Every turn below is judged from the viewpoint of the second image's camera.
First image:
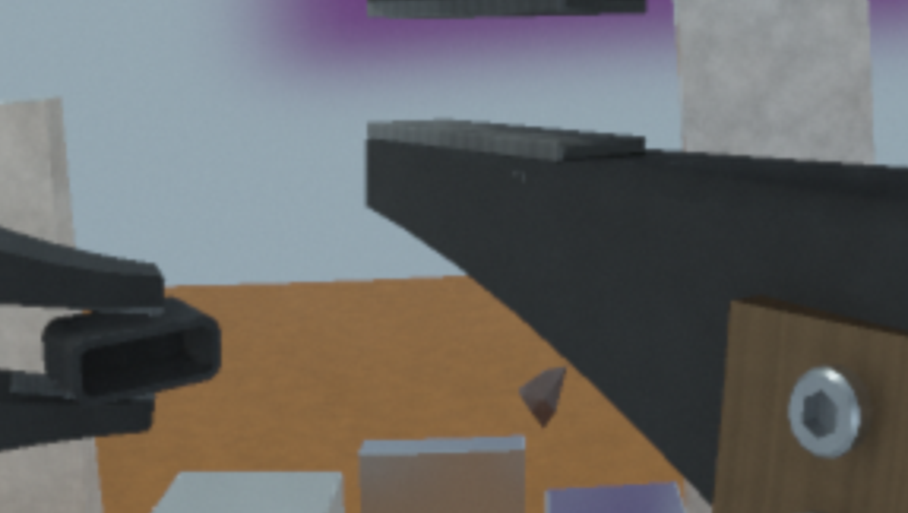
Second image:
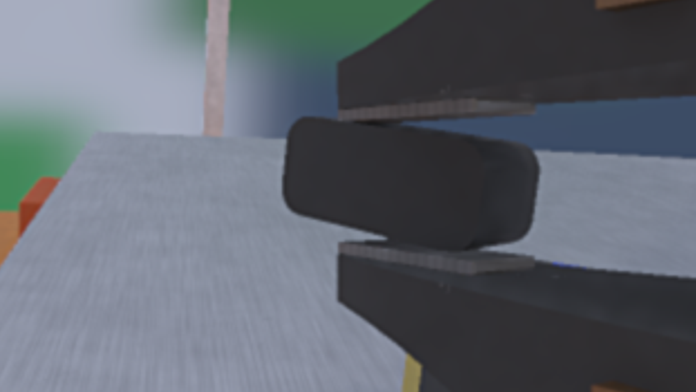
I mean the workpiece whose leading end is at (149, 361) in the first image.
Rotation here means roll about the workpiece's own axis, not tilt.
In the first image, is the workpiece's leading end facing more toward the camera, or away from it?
toward
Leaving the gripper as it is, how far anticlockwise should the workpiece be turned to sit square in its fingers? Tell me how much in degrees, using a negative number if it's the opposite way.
9
